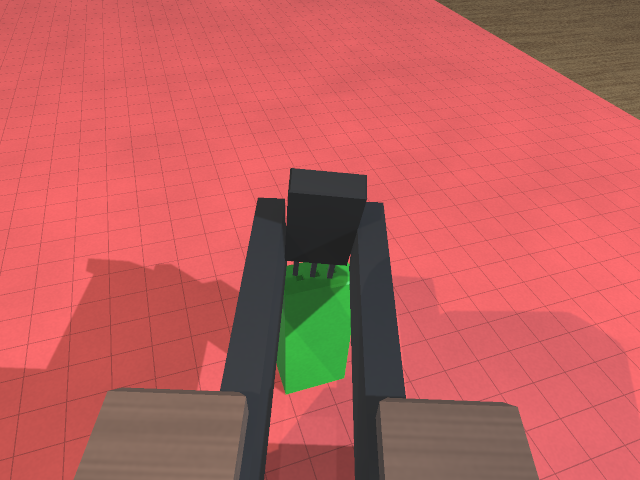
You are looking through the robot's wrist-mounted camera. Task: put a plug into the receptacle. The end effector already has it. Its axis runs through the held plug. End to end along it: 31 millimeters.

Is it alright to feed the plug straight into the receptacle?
Not yet. Tilt the plug's top 3° left and 17° away from the camera, pivoting on its leading end. Roll it 20° counterclockwise, as seen from its top. Move the plug 0.7 mm right and 0.9 mm away from the camera. Then push it straight in.
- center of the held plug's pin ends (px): (312, 274)
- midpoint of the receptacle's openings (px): (315, 273)
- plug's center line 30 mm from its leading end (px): (327, 186)
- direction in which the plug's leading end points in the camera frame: [-0.09, 0.50, 0.86]
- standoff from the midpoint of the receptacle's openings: 0.5 mm
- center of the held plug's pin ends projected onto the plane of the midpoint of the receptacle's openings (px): (312, 276)
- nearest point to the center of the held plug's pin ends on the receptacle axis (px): (316, 272)
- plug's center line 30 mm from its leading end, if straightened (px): (318, 146)
